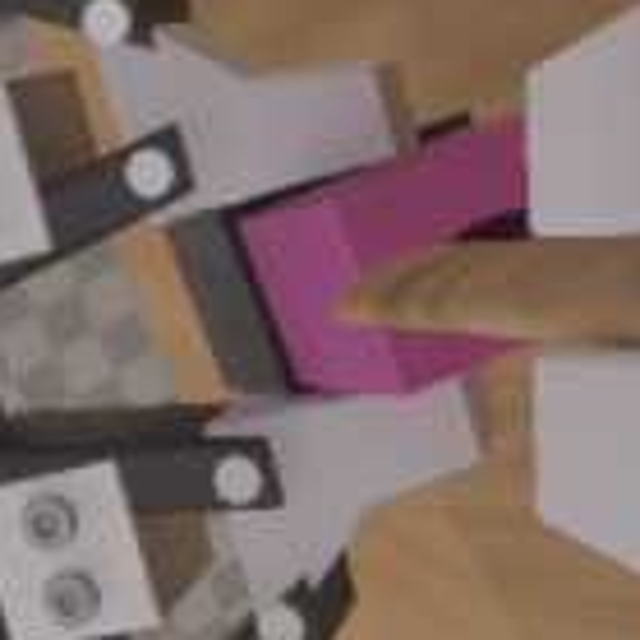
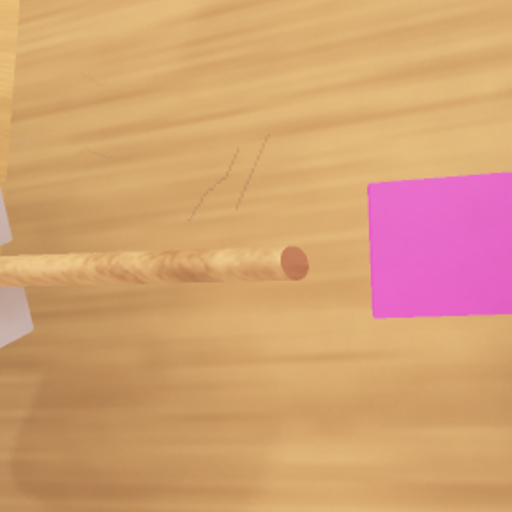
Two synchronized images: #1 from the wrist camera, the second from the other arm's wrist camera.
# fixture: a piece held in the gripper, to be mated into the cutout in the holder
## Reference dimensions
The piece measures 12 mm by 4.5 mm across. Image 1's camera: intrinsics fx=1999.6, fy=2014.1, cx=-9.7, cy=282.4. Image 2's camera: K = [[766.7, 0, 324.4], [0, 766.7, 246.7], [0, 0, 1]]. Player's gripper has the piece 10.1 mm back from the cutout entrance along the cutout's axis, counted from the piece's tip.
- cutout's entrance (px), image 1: (501, 243)
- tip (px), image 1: (403, 283)
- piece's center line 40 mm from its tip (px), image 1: (617, 287)
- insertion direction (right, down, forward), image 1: [-0.08, 0.01, 1.00]
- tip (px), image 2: (295, 263)
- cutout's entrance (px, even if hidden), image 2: (387, 257)
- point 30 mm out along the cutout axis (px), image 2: (194, 267)
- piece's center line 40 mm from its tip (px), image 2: (34, 270)
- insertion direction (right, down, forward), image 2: [0.96, -0.06, -0.26]
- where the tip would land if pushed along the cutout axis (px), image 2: (370, 259)
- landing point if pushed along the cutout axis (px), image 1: (368, 285)
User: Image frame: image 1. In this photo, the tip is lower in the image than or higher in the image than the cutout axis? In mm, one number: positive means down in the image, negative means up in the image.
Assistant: 2.5
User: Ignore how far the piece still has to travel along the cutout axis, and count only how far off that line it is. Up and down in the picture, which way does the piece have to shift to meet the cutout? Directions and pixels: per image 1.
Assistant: Up
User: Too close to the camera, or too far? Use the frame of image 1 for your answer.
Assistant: Too close.
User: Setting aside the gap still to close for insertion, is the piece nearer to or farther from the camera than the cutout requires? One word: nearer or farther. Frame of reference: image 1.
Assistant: nearer
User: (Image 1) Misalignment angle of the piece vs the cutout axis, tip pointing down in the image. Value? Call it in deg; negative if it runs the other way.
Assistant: -1.1
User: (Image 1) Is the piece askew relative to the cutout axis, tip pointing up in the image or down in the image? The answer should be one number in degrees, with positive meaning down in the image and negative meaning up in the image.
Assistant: -1.1
